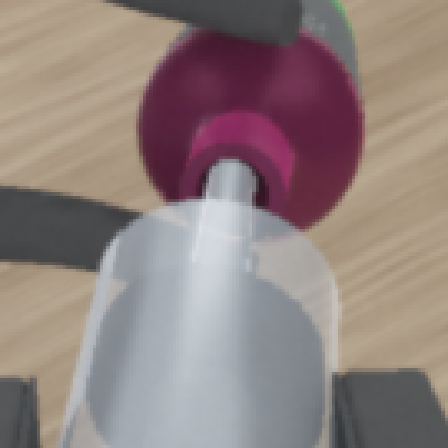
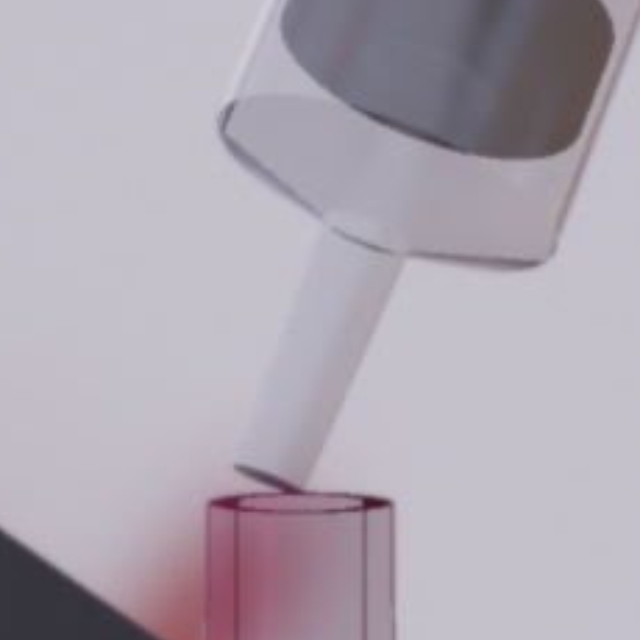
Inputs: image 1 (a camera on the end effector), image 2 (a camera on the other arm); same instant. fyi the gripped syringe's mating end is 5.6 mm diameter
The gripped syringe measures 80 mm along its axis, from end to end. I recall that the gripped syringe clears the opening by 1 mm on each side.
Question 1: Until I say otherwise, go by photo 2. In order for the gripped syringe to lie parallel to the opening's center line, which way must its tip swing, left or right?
Right
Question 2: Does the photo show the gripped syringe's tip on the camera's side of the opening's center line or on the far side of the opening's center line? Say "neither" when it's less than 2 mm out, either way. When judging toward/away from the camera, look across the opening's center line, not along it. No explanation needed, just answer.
neither
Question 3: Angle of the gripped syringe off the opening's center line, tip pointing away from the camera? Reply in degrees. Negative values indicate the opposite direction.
-3
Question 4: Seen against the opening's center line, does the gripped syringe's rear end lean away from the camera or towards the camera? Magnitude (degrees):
Away, 3°
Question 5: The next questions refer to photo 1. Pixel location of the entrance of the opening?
(232, 194)
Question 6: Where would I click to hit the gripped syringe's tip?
(231, 178)
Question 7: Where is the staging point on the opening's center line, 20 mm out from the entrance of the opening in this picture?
(218, 246)
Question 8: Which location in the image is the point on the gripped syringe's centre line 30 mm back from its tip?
(206, 380)
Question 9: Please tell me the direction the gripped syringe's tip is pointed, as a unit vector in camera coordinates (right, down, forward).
[0.17, -0.44, 0.88]
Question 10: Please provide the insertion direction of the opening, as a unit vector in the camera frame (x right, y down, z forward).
[0.17, -0.08, 0.98]
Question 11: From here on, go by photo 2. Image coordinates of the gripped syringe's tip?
(267, 479)
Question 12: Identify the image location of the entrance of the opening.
(300, 503)
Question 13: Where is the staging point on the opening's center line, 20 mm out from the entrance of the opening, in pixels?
(300, 175)
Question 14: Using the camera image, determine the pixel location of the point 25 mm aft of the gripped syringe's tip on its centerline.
(417, 108)
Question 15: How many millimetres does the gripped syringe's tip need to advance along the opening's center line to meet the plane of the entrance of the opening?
1.4 mm
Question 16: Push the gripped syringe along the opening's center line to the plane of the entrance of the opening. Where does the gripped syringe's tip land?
(267, 502)
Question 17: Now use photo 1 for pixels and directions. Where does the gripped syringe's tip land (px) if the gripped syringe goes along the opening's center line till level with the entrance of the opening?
(232, 175)
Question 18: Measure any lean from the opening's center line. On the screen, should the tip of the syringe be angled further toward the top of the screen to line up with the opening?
No
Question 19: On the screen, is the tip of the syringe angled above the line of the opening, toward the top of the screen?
Yes
